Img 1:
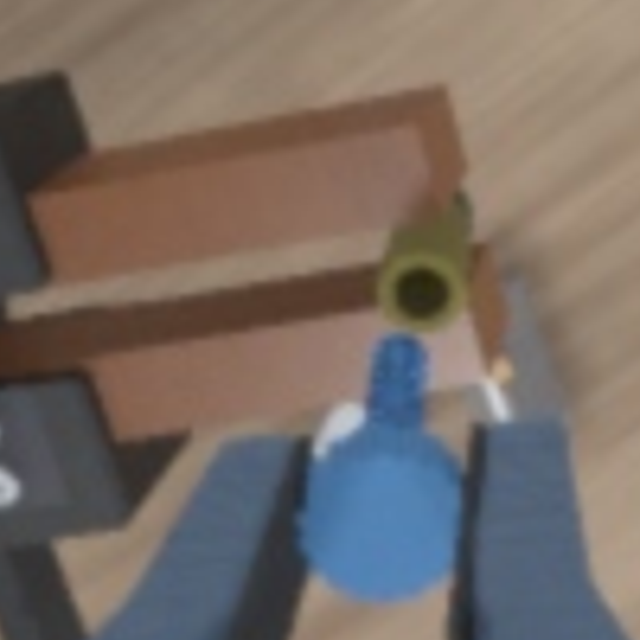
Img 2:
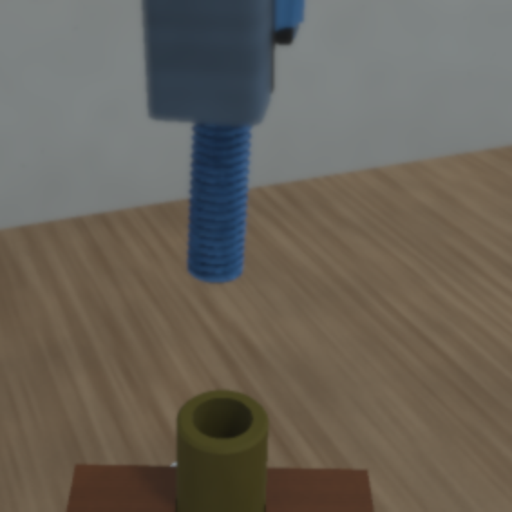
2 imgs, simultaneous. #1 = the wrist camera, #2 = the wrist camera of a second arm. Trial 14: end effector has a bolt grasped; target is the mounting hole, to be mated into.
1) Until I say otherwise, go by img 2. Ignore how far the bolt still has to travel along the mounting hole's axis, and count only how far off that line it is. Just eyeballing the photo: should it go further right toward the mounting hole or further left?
It should go further right.

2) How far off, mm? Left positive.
1.1 mm

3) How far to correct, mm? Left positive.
-1.1 mm

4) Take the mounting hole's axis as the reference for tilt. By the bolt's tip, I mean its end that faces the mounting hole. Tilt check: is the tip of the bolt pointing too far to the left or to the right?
left

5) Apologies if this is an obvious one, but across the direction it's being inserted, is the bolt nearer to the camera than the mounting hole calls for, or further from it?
nearer
